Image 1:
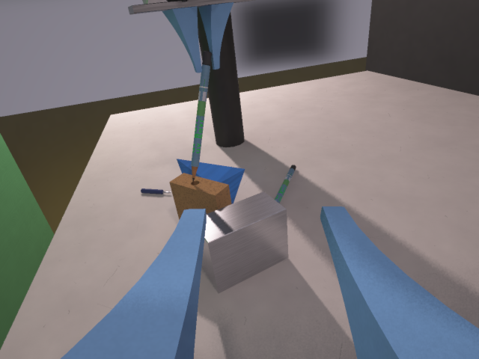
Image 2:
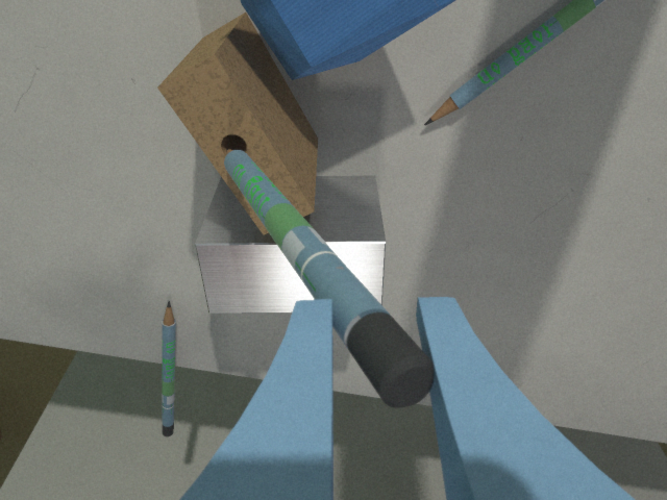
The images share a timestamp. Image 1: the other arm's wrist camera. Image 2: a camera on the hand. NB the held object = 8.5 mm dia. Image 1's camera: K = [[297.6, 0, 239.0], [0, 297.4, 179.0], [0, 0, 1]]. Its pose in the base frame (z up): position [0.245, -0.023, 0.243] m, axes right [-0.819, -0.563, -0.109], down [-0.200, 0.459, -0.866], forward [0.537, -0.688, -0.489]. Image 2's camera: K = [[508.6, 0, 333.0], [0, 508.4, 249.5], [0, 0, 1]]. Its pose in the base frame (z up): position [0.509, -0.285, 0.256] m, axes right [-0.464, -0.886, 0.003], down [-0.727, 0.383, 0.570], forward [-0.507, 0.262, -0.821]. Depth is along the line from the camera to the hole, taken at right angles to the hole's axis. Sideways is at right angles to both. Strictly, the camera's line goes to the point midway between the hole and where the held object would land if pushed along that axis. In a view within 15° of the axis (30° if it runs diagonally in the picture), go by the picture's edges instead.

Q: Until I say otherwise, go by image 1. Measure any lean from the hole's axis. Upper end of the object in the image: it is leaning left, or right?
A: right
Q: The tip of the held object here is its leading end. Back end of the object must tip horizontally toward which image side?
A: Left
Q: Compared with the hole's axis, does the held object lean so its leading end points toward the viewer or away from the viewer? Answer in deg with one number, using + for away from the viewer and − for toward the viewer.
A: -14
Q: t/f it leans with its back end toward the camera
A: false
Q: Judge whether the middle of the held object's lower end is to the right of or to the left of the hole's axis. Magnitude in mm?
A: left, 1.8 mm
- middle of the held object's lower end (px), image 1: [193, 181]
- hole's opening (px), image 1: [195, 182]
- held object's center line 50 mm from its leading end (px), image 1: [198, 136]
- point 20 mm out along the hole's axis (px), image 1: [191, 166]
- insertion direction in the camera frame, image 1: [0.11, 0.87, 0.49]
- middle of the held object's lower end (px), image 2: [227, 150]
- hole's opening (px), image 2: [233, 147]
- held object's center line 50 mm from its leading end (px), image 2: [260, 192]
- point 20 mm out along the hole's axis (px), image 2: [224, 171]
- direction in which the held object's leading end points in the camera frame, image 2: [-0.36, -0.40, 0.84]
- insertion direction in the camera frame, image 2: [0.00, -0.57, 0.82]
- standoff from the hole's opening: 2.3 mm
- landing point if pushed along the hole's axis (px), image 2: [228, 147]
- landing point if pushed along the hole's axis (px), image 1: [193, 183]
